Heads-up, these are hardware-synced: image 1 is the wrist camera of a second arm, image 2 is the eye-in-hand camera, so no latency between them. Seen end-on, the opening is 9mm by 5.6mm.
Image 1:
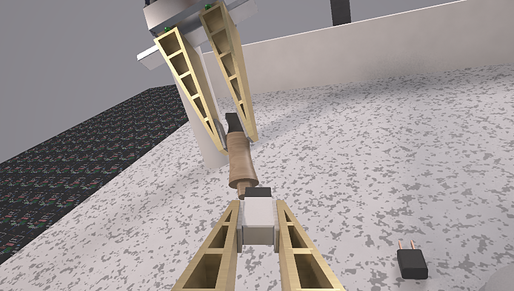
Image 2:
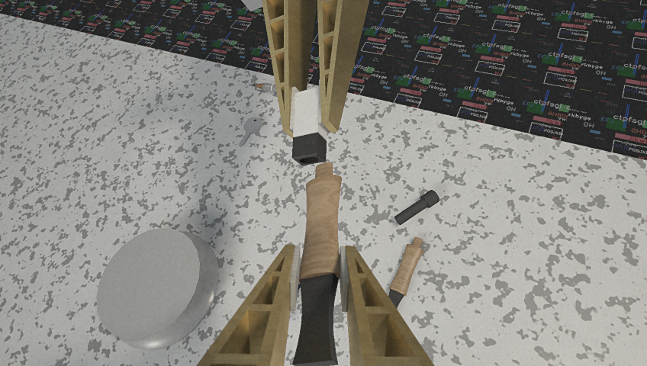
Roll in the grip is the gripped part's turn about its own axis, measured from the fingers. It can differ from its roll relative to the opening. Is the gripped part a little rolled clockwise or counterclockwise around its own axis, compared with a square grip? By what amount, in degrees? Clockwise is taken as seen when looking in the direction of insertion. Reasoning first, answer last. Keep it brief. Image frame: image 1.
Across its leading end, its midline runs from [238, 197] to [253, 196]
Square in the fingers, that would run from [239, 199] to [252, 194]
So it's rolled about 27° counterclockwise
Answer: 27° counterclockwise

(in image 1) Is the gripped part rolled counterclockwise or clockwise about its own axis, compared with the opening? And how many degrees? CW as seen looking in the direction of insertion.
1° counterclockwise

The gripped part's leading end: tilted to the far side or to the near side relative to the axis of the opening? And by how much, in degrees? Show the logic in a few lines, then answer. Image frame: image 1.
Leading end at [245, 196]
50 mm back along its center line: [237, 139]
If it were straight, that would be at [248, 162]
The difference has a component of 23.4 px to the near side
At about 1.44 px/mm, that's 23.4 / 1.44 = 16.2 mm
Its tail end leans asin(16.2 / 50) = 19° that way, so its leading end points to the far side
Answer: 19° to the far side

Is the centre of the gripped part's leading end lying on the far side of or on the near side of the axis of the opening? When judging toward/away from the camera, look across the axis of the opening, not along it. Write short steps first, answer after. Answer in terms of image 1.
Image 1: leading end at [245, 196], opening at [258, 194]
Image 2: leading end at [324, 166], opening at [309, 160]
Let g be the gap along the axis, d the offset away from image 1's camera, and s the offset to the right in image 1
s ≈ -6.1 mm
In image 1 it looks -1.0 mm out along the axis: 0.46 g - 0.89 d - 0.04 s = -1.0
In image 2 it looks 2.4 mm out along the axis: 0.91 g + 0.35 d + 0.21 s = 2.4
Solving: g = 2.9 mm, d = 2.9 mm
Answer: Far side

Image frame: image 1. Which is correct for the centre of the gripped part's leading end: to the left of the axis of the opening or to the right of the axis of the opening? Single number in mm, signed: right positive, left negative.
-6.1

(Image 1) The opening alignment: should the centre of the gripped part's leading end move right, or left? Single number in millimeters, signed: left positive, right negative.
-6.1

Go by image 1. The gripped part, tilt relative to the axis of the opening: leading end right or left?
Right

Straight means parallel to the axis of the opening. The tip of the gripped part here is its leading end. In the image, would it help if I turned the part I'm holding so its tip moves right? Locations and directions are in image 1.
No
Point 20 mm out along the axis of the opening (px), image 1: [258, 178]
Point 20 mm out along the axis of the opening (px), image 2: [307, 203]
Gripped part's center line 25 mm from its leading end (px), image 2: [322, 212]
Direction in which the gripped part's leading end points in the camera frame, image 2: [0.03, -0.75, 0.66]
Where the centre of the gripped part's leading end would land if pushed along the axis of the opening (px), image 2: [324, 160]
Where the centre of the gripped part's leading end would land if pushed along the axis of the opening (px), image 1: [245, 199]

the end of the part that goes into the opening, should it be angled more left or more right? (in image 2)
left

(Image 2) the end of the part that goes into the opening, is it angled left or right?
right
